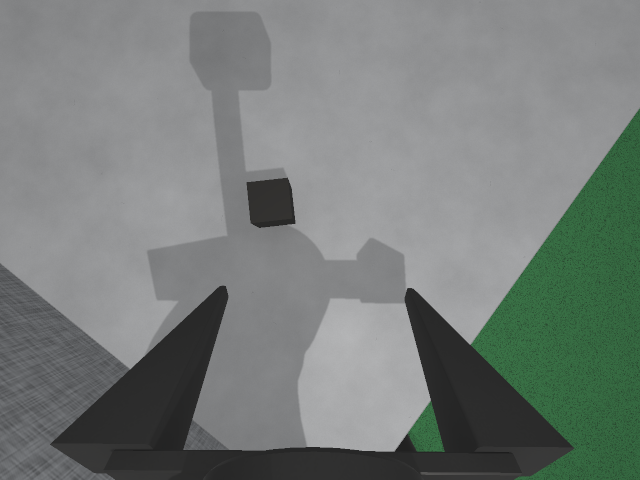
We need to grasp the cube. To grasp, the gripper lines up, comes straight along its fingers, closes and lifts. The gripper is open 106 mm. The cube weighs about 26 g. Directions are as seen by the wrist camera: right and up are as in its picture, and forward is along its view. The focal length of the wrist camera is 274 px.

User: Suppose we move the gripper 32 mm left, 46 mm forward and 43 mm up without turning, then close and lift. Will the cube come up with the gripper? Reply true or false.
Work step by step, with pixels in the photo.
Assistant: Open fingertips: (205, 223) and (344, 225)
Their height above the table: 22 mm
Way in: clear.
The fingers overlap it by 7 mm from their tips.
They meet a corner or a slope.
That's too steep for friction to hold.
Answer: false

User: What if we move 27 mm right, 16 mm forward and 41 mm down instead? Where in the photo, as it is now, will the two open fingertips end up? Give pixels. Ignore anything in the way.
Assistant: (277, 349) and (439, 351)

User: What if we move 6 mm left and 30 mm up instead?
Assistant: (216, 240) and (395, 242)

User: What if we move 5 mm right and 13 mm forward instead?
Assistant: (242, 287) and (407, 289)

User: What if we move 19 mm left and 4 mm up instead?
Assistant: (195, 283) and (373, 286)

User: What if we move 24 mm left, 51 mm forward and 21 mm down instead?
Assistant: (218, 305) and (354, 307)

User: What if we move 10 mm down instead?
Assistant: (227, 308) and (405, 310)

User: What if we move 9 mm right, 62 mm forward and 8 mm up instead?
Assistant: (263, 266) and (392, 268)

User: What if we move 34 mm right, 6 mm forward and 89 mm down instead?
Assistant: (285, 434) and (457, 435)
